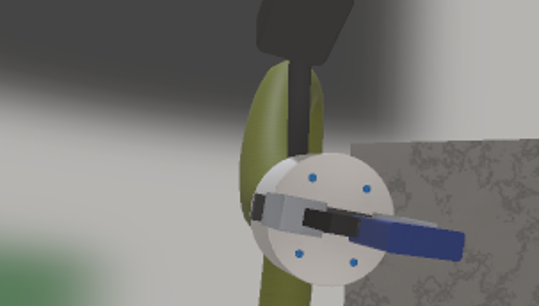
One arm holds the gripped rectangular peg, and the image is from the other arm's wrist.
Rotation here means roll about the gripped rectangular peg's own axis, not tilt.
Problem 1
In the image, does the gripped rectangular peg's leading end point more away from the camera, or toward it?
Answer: Toward

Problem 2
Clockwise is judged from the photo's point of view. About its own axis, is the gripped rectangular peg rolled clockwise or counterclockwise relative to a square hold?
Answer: Counterclockwise
